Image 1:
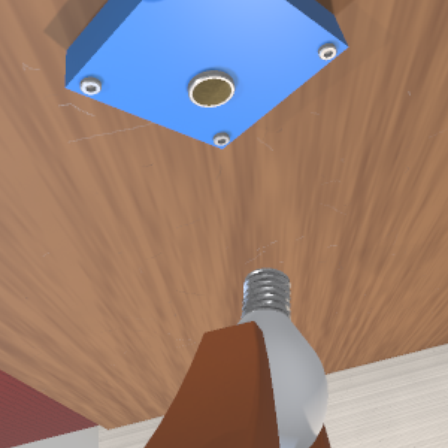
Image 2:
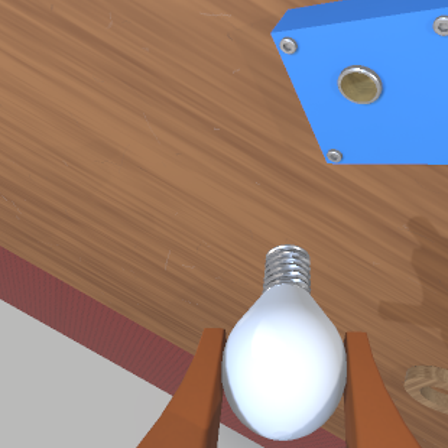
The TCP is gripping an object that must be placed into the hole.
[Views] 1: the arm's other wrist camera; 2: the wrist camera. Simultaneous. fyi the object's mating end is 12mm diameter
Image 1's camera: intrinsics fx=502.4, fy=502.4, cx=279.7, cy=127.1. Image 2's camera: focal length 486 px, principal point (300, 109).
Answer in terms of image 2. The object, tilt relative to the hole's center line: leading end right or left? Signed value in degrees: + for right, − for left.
-18

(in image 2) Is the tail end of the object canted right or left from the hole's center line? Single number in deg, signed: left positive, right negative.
-18

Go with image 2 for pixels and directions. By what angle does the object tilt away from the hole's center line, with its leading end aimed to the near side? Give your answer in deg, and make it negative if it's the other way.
-11

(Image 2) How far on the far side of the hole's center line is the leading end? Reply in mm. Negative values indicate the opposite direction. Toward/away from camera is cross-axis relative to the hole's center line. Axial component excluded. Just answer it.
4.4
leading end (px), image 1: (267, 281)
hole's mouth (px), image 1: (212, 92)
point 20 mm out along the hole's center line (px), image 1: (221, 139)
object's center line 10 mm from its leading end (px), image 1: (266, 316)
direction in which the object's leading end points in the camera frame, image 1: [0.01, -0.59, 0.80]
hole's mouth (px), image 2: (358, 87)
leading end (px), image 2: (287, 257)
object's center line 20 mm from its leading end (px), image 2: (285, 331)
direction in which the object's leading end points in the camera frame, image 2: [0.01, -0.59, 0.80]
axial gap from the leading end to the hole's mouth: 68.1 mm
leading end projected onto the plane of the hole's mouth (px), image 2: (357, 97)
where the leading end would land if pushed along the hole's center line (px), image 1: (223, 87)
